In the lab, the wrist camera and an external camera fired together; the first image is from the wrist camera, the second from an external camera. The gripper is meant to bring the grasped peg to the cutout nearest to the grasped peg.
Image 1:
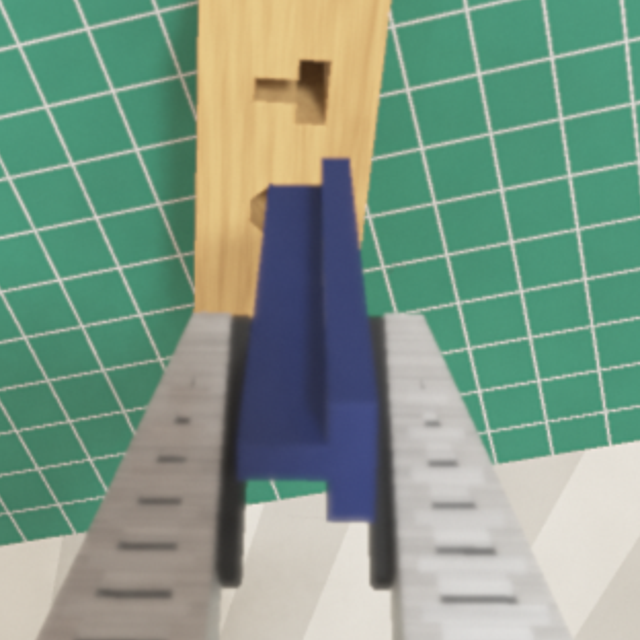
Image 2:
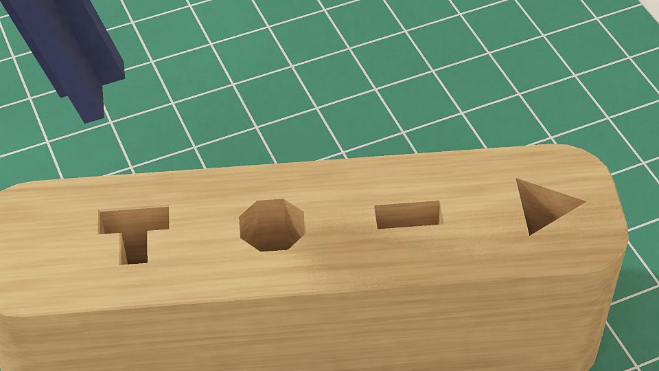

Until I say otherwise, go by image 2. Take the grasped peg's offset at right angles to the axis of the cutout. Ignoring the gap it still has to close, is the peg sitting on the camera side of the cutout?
No

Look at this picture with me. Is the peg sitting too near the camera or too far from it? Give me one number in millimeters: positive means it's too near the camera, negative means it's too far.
-4 mm

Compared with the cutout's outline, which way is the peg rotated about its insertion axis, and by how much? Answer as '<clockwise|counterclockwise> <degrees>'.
counterclockwise 4

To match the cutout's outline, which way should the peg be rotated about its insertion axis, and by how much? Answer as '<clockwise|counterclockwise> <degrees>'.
clockwise 4

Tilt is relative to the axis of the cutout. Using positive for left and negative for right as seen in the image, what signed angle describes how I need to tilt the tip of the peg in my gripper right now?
14°

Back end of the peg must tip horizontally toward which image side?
Right

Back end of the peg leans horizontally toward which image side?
Left

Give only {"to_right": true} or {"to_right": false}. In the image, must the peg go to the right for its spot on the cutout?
{"to_right": true}

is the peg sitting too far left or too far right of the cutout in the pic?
too far left
